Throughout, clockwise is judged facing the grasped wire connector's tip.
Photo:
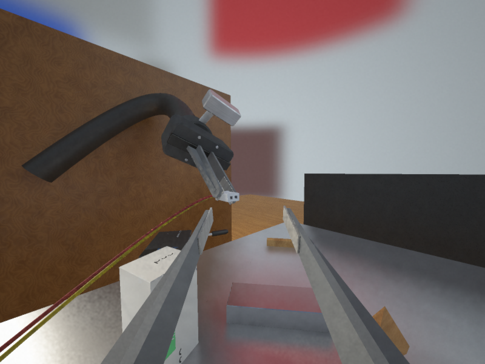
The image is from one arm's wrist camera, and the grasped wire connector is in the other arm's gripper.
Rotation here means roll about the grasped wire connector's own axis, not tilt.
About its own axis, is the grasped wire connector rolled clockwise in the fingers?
no
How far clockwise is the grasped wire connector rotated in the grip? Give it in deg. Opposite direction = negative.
-22
